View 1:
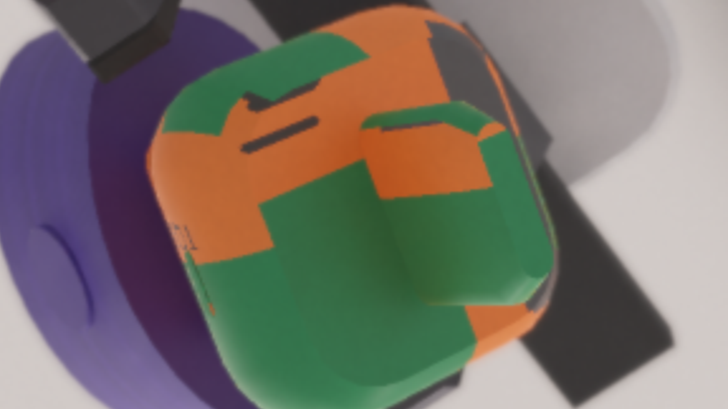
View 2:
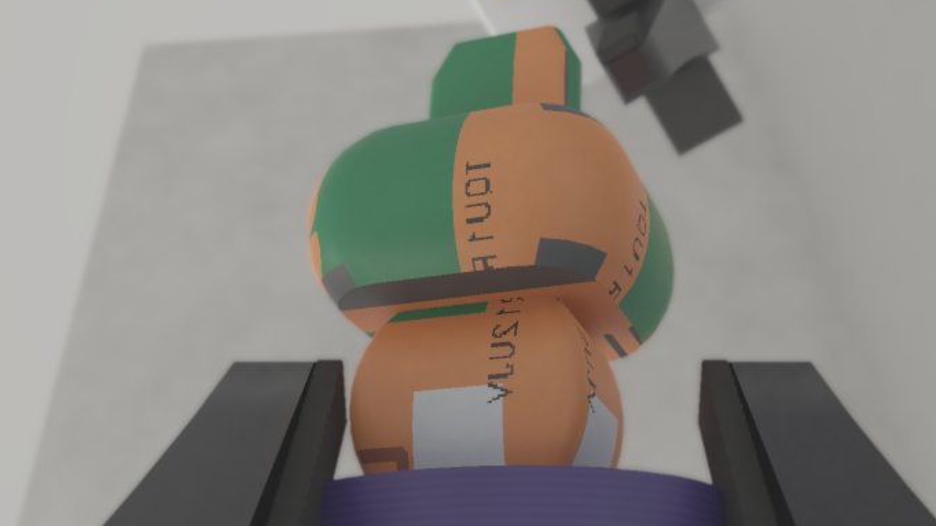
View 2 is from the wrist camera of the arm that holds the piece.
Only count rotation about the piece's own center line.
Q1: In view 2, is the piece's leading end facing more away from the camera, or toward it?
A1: Away

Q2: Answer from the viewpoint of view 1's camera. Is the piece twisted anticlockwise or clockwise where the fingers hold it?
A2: Clockwise

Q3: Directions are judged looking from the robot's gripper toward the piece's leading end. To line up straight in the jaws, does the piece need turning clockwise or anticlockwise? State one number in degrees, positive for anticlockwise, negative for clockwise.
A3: -20.0
